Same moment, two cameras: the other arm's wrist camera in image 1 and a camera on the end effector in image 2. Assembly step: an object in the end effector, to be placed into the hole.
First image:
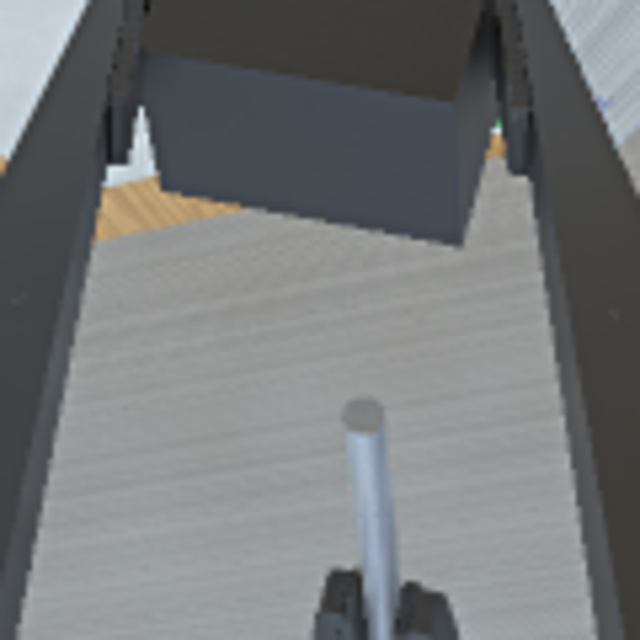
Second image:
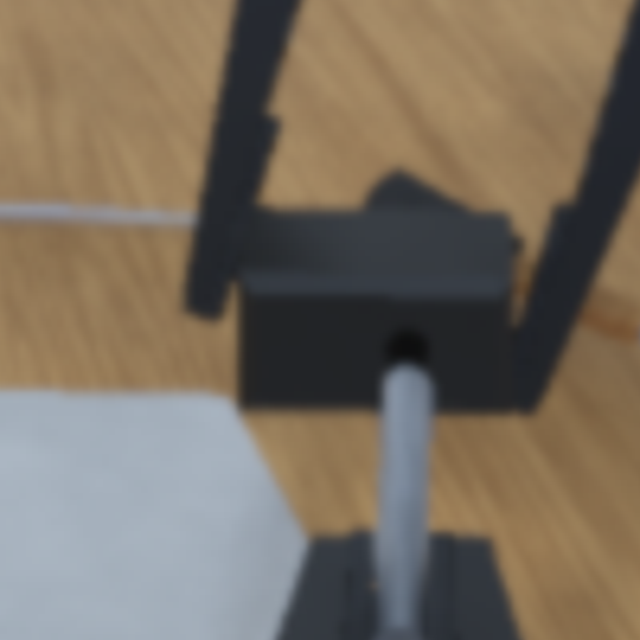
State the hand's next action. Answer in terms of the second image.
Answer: Shift the object 8 mm away from the camera. Then slide it straight in.
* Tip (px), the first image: (363, 415)
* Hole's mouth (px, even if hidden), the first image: (366, 170)
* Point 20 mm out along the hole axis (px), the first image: (379, 294)
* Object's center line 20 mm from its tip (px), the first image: (374, 517)
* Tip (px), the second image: (407, 389)
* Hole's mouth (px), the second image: (407, 350)
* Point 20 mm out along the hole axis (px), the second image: (406, 432)
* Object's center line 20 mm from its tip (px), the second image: (404, 487)
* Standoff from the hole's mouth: 29 mm
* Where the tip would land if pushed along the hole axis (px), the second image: (408, 274)
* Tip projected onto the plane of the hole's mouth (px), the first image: (342, 243)

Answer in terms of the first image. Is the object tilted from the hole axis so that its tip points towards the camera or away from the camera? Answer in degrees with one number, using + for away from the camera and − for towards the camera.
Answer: 0
